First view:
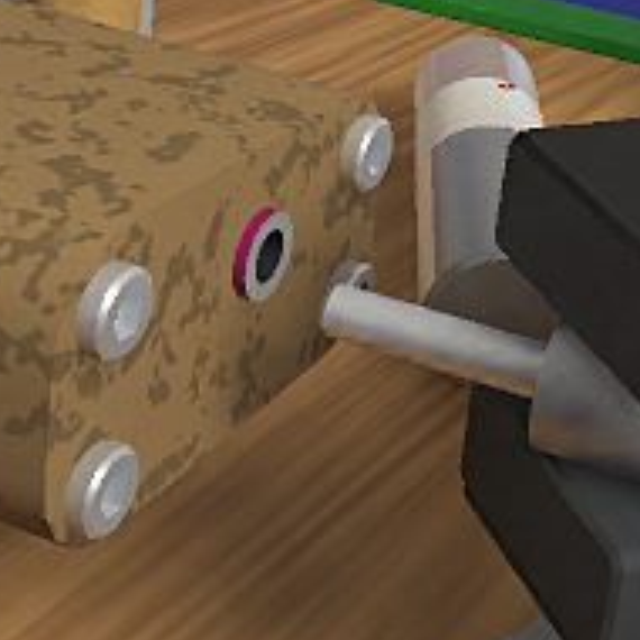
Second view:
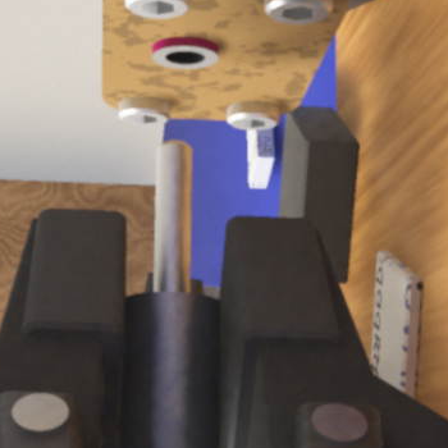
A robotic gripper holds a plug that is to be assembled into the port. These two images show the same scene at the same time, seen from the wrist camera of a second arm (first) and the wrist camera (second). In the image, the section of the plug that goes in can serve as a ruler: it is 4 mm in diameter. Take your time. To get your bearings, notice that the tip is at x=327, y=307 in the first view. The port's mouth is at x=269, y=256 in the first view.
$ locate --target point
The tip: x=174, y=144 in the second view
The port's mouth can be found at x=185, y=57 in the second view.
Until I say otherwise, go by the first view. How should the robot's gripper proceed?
Shift the plug 2.3 mm toward the top of the picture and 5.6 mm to the far side. Then slide it straight in.
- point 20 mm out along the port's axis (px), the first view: x=502, y=329
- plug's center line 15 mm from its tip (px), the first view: x=516, y=364
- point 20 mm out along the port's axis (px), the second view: x=181, y=234
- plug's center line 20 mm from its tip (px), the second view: x=171, y=319
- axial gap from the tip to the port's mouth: 8.3 mm
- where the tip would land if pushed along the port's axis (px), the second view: x=176, y=75
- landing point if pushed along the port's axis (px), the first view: x=229, y=276
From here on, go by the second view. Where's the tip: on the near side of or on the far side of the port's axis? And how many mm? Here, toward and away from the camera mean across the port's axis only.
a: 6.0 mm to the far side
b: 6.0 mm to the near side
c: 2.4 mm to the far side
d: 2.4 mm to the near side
a
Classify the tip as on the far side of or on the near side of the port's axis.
far side
